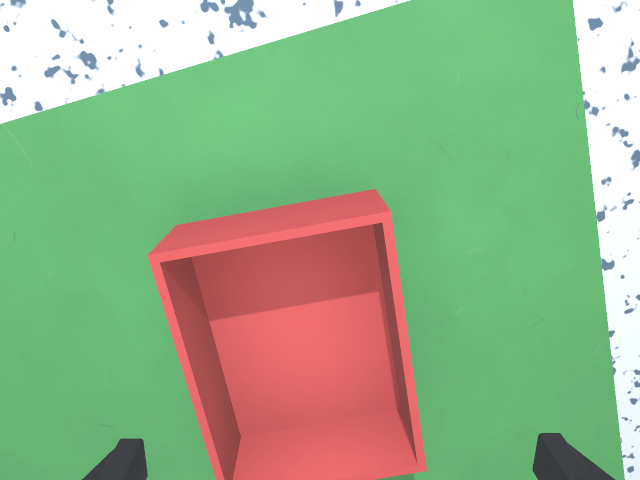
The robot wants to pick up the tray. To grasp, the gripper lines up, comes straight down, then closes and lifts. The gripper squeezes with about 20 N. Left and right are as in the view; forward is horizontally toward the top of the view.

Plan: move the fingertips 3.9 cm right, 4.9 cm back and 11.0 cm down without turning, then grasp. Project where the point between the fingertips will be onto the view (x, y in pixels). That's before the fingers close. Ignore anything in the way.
[403, 374]

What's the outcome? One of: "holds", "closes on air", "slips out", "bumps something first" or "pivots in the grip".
holds
